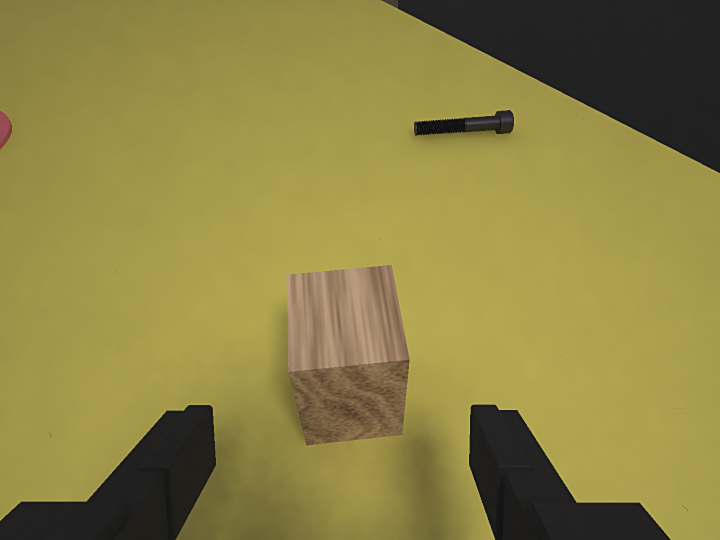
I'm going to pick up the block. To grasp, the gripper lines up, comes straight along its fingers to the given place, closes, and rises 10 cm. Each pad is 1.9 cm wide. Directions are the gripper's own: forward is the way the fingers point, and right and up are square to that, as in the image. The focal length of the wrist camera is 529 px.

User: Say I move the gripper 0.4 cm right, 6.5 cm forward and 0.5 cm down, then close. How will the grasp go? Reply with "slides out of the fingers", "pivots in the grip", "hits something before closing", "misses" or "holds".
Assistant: holds
